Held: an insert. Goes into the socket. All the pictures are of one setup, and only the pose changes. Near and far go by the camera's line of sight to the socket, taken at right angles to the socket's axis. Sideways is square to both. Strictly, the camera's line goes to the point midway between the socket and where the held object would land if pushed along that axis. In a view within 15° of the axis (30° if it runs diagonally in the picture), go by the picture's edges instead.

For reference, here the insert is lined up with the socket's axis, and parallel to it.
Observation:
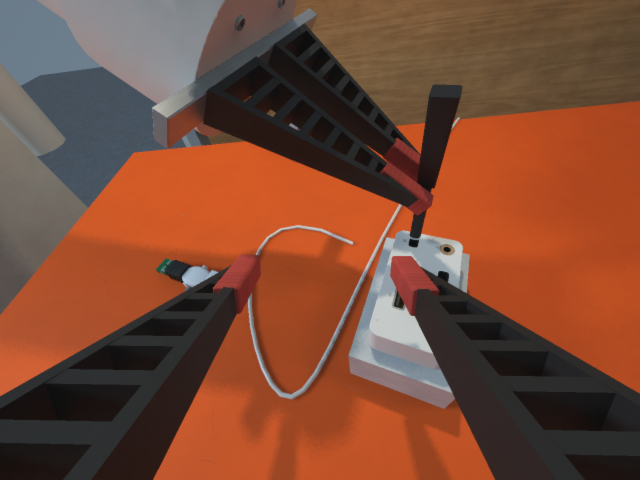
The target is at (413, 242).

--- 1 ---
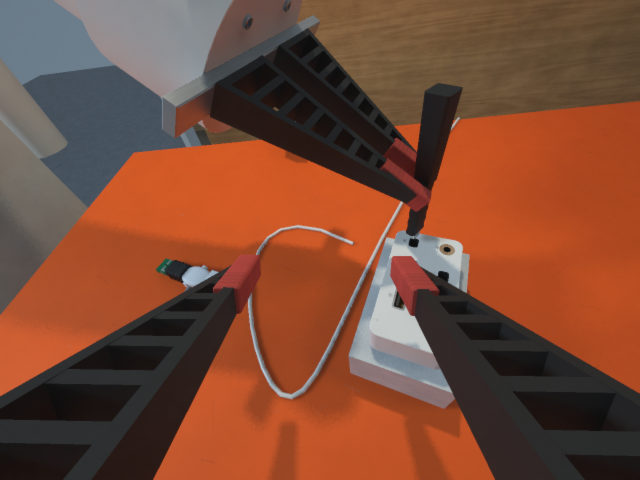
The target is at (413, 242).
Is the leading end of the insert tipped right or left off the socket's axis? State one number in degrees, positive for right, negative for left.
0.0
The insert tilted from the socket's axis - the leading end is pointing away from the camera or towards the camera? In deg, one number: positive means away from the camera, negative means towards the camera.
-2.3
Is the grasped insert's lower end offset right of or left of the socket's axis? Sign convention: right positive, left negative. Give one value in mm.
-1.0
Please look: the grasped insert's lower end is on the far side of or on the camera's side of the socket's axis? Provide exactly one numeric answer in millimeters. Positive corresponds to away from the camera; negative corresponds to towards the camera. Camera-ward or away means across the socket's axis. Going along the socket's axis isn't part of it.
2.1
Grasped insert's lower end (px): (413, 235)
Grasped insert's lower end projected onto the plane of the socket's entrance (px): (412, 239)
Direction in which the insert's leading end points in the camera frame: [0.10, 0.68, 0.72]

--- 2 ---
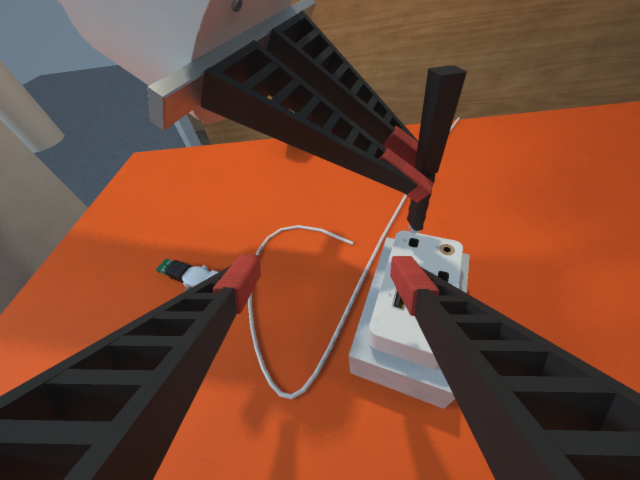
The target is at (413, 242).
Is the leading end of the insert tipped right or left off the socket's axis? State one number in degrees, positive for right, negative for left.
-0.3
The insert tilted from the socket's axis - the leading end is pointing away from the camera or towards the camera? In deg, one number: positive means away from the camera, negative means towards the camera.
-5.2
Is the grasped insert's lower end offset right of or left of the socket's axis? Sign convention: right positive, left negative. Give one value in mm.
-1.7
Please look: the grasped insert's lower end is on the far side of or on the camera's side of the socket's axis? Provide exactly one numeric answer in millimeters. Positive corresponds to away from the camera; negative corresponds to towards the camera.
0.1
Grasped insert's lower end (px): (413, 229)
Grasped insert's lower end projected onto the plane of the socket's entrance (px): (410, 242)
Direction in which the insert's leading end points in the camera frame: [0.08, 0.72, 0.69]

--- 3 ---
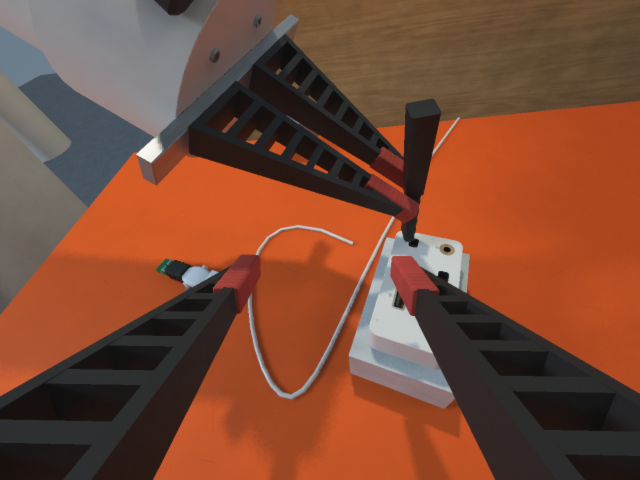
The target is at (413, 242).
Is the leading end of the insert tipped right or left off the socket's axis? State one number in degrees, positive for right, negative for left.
1.8
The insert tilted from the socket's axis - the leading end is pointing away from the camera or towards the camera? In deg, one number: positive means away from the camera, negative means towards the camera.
5.1
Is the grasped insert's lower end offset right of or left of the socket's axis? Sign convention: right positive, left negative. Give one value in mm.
-4.5
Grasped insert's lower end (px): (406, 238)
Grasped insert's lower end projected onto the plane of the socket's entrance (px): (406, 241)
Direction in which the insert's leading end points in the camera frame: [0.17, 0.59, 0.79]

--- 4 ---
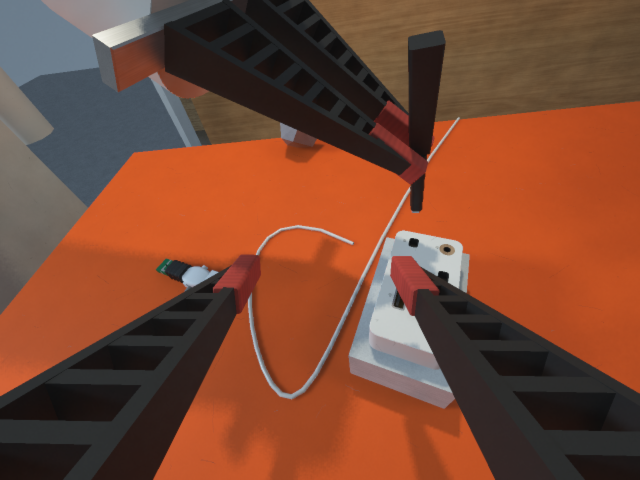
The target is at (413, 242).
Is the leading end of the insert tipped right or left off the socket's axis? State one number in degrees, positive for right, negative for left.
4.7
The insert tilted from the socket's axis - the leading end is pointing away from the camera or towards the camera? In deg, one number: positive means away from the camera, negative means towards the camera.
6.4
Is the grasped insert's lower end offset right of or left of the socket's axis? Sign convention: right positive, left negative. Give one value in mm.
-2.7
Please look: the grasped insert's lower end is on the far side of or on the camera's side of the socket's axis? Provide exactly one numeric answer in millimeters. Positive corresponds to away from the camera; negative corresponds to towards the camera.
3.0
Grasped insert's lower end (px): (415, 208)
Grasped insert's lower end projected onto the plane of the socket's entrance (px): (409, 238)
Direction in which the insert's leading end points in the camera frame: [0.23, 0.58, 0.78]

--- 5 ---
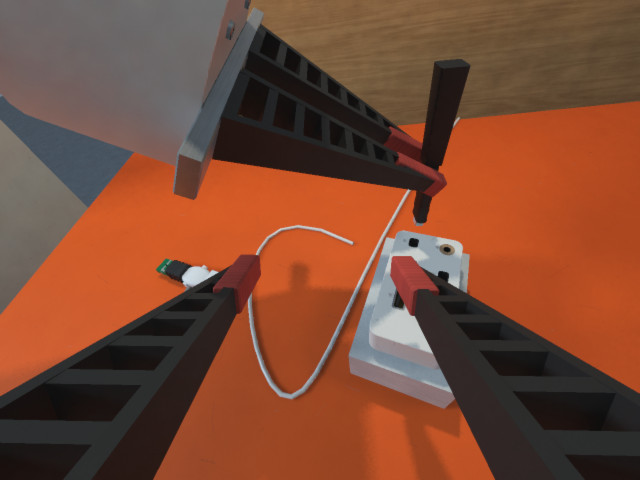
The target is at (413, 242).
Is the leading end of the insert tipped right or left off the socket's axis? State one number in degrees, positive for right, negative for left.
0.0
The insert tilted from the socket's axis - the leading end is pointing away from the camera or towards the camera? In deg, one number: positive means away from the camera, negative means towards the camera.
-4.7
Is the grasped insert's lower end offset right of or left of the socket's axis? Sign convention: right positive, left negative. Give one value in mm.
0.0
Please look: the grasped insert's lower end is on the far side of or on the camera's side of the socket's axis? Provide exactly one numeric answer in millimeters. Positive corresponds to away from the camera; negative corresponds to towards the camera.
6.3
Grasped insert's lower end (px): (417, 222)
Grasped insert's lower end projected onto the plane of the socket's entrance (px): (415, 235)
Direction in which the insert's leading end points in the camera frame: [0.08, 0.71, 0.70]

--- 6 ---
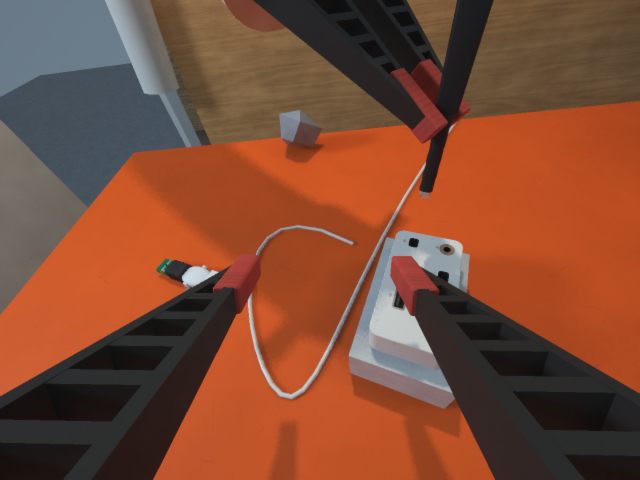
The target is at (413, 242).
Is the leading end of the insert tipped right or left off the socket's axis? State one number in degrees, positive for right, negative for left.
-2.0
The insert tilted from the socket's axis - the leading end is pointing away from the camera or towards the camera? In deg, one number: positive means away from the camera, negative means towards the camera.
-7.7
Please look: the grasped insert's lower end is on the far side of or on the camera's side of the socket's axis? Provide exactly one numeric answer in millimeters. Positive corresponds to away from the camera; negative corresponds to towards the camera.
-3.3
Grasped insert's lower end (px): (424, 194)
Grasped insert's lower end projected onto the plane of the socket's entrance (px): (413, 246)
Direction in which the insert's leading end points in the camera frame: [0.03, 0.74, 0.67]

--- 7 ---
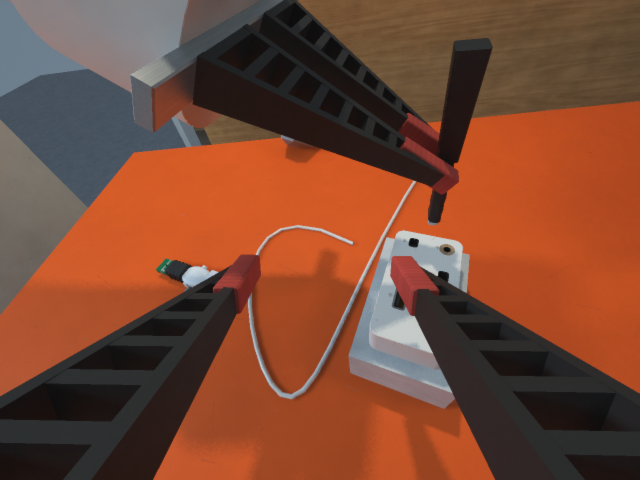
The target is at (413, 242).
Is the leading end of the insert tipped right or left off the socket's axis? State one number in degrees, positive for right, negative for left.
1.6
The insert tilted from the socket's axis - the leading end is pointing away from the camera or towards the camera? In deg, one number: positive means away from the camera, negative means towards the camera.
0.0
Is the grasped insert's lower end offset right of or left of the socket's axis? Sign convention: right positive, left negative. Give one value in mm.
7.6
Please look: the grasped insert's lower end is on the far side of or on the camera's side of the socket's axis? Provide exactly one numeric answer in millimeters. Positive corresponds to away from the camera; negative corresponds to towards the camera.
-0.3
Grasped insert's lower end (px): (432, 221)
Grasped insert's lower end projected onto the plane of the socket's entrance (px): (426, 245)
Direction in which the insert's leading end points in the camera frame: [0.14, 0.66, 0.74]
